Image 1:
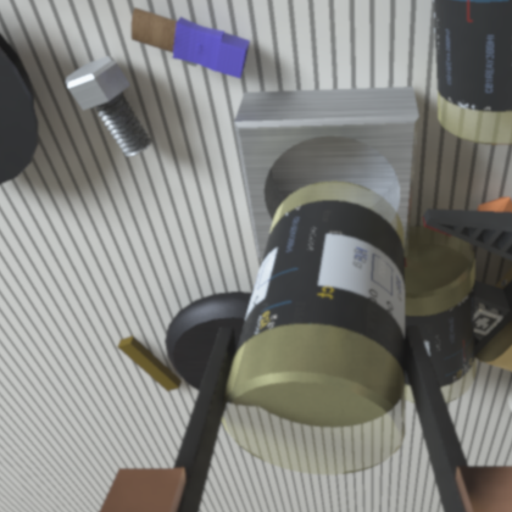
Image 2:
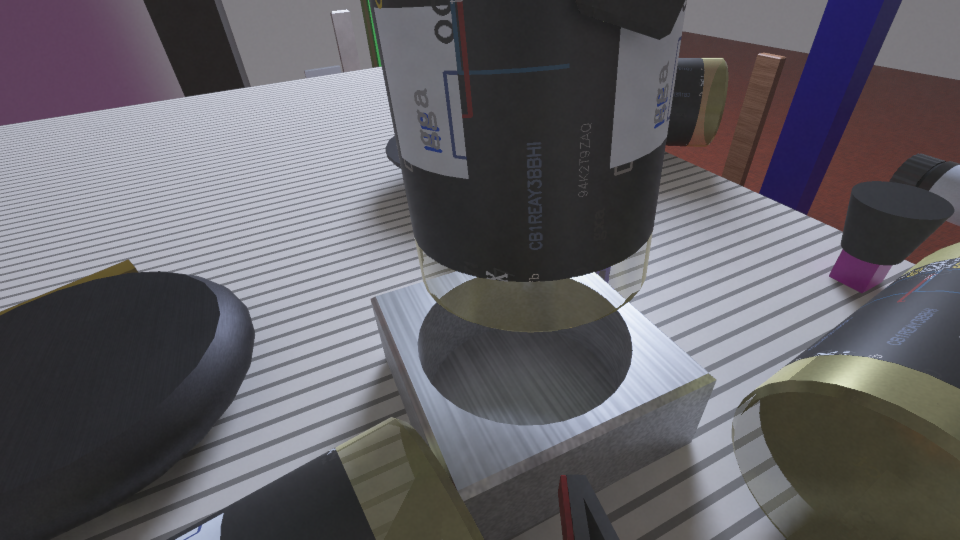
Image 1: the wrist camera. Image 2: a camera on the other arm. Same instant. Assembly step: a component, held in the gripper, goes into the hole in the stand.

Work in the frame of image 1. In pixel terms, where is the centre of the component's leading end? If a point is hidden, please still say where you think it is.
(337, 235)
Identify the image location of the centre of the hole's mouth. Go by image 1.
(331, 198)
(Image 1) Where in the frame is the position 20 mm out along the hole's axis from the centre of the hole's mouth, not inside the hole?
(330, 222)
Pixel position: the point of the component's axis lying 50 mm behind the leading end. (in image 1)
(327, 314)
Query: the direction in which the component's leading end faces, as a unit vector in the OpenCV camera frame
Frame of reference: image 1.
[0.11, -0.70, 0.70]
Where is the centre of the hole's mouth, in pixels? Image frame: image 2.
(522, 333)
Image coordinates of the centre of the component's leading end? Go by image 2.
(531, 263)
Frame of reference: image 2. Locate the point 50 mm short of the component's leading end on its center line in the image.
(526, 70)
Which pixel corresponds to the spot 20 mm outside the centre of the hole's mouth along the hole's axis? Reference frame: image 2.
(523, 285)
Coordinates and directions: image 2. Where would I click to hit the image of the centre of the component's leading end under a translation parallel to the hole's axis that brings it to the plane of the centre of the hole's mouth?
(529, 340)
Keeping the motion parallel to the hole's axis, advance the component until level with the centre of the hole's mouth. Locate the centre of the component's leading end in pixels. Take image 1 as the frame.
(339, 197)
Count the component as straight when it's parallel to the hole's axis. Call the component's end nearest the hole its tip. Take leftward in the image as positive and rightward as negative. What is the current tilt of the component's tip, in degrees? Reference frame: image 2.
-2°
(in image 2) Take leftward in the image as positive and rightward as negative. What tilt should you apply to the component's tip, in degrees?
2°
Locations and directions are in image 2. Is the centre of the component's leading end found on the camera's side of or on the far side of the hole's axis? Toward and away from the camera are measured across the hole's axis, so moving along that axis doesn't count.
camera's side
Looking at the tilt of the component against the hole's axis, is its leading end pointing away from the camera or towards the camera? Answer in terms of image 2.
towards
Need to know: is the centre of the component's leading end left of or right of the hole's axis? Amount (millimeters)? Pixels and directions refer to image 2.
right, 2 mm
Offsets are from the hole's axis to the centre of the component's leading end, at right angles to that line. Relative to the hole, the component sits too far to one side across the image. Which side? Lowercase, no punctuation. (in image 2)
right
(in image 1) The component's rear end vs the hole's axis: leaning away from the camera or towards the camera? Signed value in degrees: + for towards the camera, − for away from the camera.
-1
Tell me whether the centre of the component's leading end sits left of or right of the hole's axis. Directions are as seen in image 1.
right
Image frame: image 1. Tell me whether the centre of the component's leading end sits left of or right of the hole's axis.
right
